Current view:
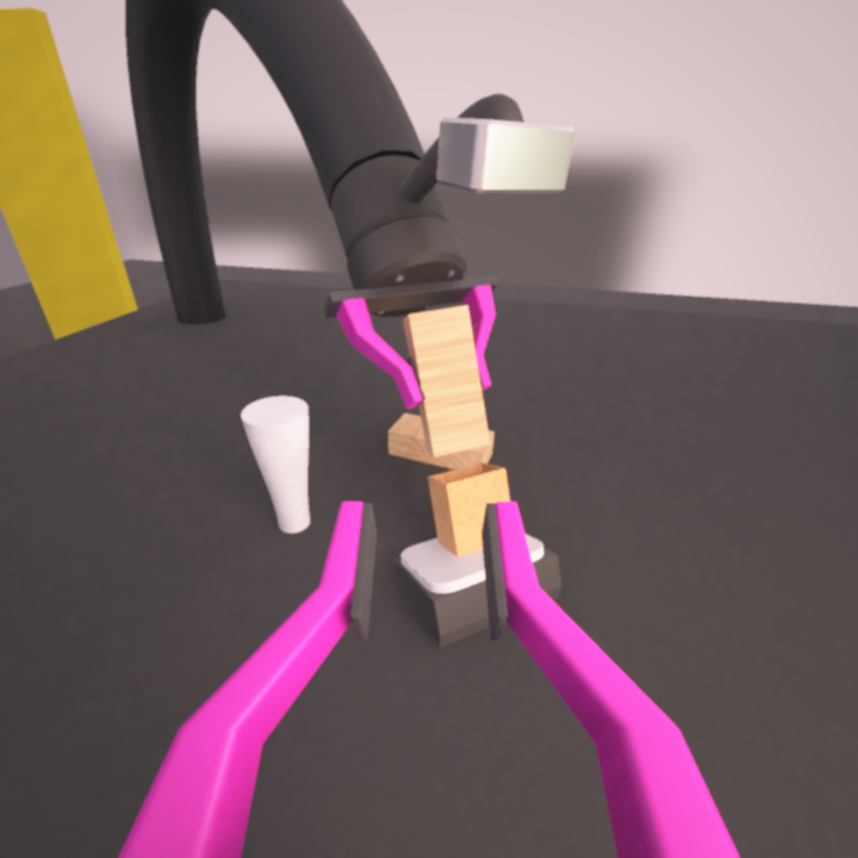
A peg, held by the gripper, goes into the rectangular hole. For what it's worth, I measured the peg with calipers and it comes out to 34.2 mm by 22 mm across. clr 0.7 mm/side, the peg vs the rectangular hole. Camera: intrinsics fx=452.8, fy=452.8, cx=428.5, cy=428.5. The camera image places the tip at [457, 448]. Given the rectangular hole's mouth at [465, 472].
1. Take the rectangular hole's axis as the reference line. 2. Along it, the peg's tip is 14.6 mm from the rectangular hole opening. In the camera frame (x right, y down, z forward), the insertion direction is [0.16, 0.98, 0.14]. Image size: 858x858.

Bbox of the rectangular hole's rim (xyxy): [431, 463, 501, 483]
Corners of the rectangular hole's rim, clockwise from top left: [431, 476], [481, 463], [501, 468], [447, 483]
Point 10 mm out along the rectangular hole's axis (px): [463, 456]
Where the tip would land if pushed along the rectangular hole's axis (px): [461, 471]

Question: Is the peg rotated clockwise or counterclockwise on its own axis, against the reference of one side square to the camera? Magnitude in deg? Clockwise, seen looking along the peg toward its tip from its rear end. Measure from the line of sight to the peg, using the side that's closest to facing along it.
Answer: 13° counterclockwise

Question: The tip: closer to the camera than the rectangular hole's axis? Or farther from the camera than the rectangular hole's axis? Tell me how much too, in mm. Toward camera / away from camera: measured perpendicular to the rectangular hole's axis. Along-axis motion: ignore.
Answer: Unclear from this view: somewhere between 1 mm farther and 14 mm farther. A closer look or another angle would help.

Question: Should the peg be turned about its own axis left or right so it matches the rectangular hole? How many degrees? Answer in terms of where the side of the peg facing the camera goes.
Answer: 12° right

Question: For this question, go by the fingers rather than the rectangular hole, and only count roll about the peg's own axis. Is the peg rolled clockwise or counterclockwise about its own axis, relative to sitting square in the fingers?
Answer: Clockwise

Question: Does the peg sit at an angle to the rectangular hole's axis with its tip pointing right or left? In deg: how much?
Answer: 1° right

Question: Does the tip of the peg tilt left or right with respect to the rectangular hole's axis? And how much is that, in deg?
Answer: 1° right
